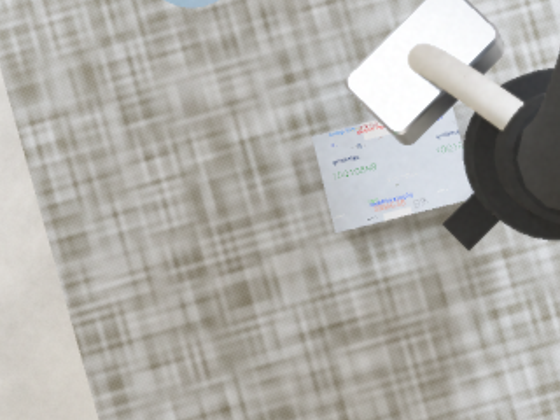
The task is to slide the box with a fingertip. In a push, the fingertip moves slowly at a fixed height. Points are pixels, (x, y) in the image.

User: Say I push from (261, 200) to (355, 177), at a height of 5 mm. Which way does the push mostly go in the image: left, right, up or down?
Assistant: right

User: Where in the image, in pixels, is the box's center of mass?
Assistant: (394, 168)

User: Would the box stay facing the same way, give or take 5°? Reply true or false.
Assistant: true
